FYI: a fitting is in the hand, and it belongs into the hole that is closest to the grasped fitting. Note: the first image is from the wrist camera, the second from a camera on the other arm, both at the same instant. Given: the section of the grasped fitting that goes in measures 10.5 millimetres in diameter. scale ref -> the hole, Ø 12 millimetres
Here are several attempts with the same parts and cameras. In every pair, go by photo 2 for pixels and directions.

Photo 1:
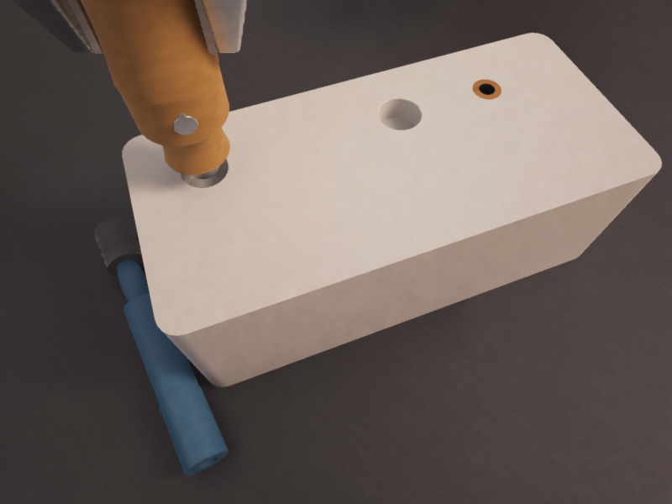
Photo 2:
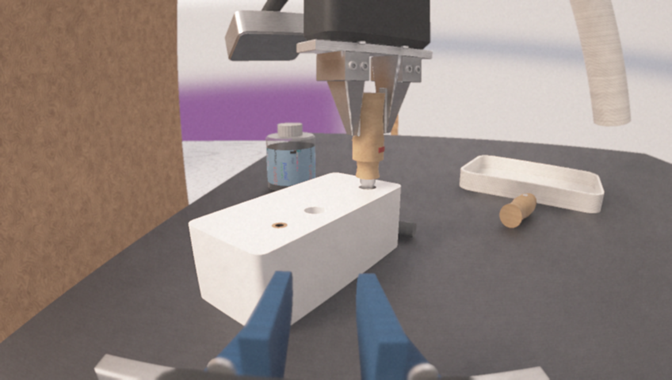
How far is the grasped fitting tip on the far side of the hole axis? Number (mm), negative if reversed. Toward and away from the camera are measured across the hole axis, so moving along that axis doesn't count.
0
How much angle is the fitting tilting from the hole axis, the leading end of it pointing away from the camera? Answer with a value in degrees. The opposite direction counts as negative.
0
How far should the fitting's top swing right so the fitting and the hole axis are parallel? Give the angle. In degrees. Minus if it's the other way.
0
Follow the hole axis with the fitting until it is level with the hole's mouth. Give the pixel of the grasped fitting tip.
x=367, y=187
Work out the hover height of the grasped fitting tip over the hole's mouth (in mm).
0 mm

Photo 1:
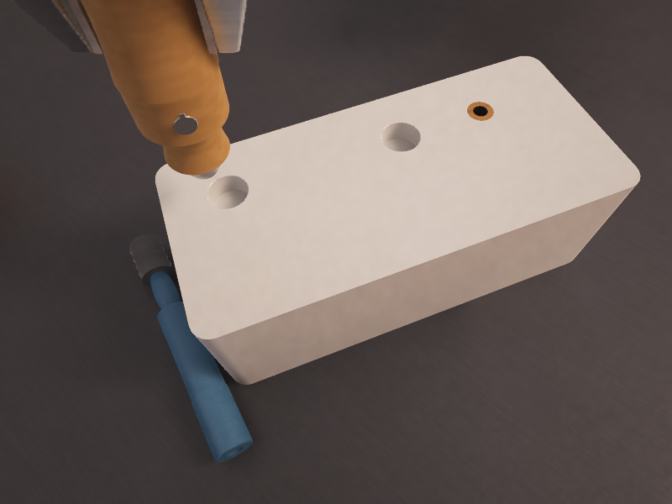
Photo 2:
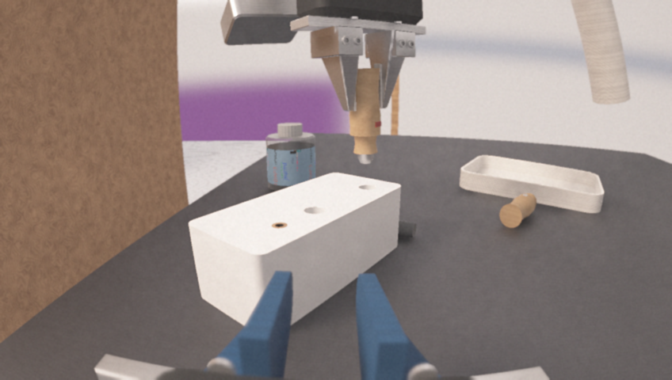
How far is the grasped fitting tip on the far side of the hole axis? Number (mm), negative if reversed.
5
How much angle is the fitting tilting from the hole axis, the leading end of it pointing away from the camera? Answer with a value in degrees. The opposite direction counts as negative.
1
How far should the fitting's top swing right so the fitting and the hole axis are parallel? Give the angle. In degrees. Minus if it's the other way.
2
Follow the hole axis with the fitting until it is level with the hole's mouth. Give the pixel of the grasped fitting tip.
x=365, y=185
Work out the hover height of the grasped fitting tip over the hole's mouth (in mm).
16 mm

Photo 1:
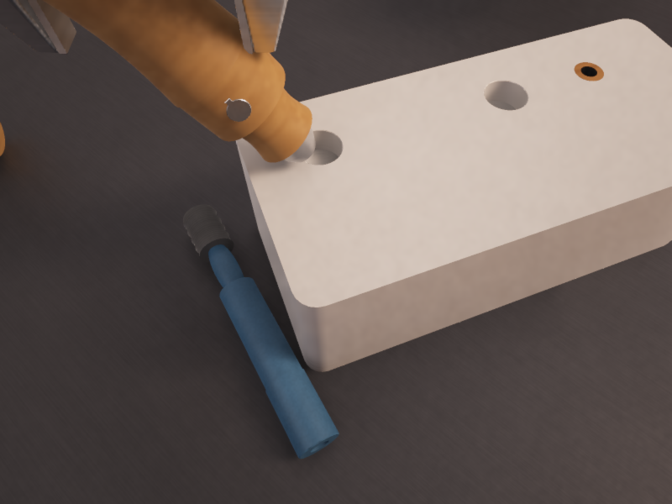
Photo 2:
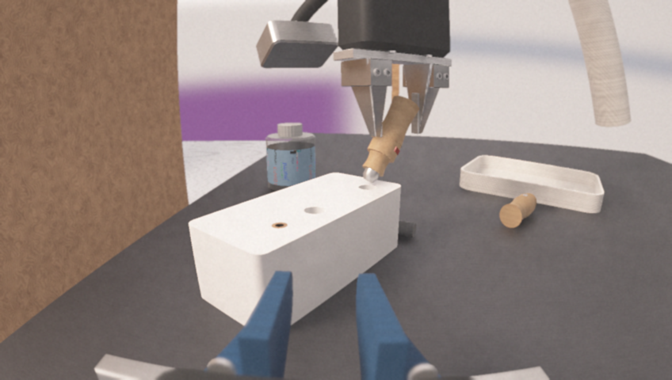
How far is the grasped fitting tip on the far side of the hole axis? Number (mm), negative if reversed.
5
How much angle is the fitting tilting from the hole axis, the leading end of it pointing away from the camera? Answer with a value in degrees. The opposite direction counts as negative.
-25
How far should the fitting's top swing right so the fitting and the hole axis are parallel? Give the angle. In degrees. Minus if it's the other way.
-25
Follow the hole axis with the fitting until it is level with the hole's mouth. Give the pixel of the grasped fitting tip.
x=367, y=184
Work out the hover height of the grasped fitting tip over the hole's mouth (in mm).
3 mm

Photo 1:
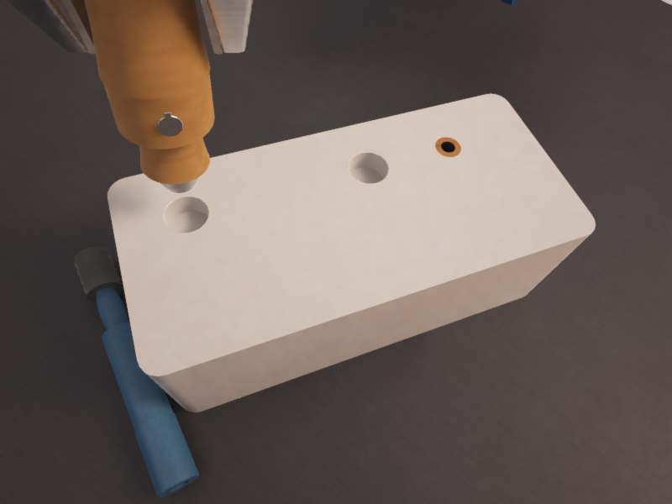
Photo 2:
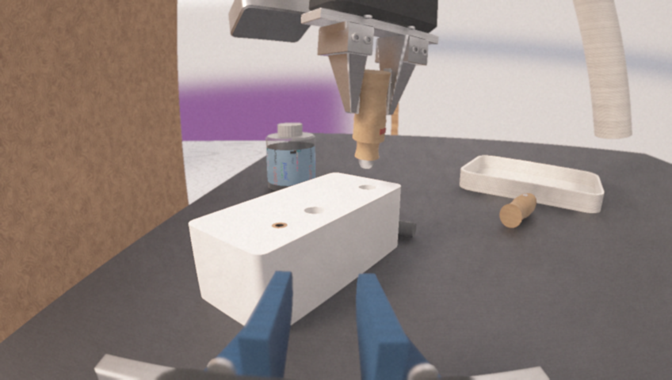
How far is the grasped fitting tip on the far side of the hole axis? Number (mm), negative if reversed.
-1
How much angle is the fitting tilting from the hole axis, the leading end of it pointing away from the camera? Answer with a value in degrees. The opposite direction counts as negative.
8
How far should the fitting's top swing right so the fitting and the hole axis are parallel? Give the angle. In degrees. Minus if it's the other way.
-4
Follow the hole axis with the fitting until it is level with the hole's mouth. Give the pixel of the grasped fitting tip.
x=365, y=187
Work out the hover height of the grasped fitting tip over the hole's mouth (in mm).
14 mm
